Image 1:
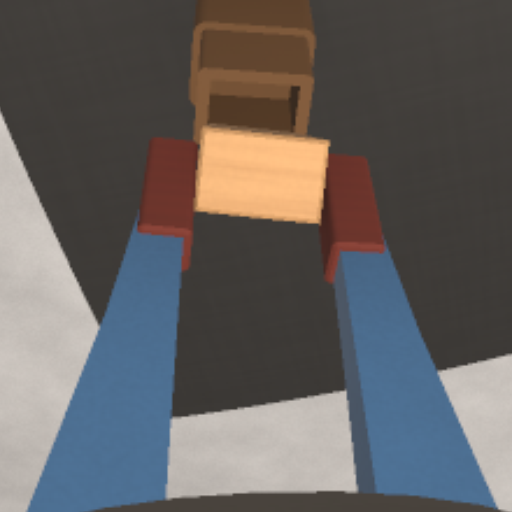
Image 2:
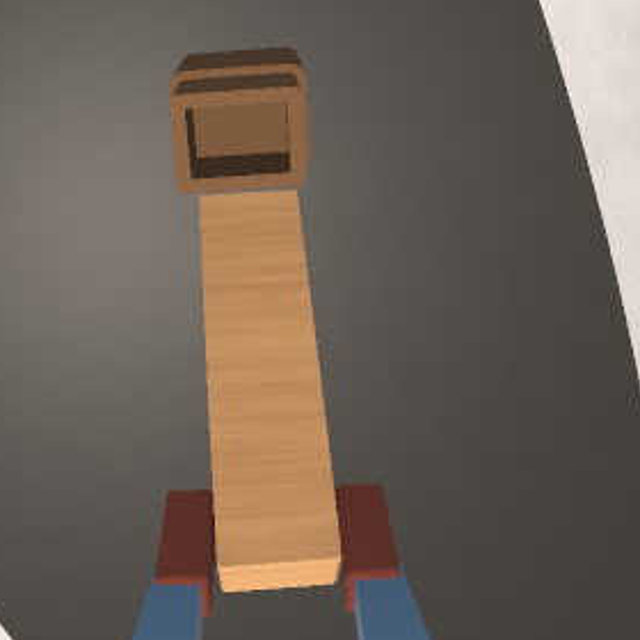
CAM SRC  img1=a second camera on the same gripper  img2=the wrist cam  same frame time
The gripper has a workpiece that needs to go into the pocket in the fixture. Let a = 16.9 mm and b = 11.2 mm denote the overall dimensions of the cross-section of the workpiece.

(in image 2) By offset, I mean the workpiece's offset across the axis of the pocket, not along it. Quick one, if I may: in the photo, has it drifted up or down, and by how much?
Down, 6 mm
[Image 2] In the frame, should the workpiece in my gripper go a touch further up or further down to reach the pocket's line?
up
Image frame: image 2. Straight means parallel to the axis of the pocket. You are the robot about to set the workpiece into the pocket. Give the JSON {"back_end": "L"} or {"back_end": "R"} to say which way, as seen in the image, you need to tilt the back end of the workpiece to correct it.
{"back_end": "L"}
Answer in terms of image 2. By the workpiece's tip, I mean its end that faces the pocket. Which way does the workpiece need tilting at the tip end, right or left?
Right
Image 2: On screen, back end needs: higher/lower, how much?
Higher, 32°
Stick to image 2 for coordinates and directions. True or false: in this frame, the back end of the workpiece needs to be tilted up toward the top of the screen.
True
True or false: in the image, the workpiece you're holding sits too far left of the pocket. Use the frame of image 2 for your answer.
False
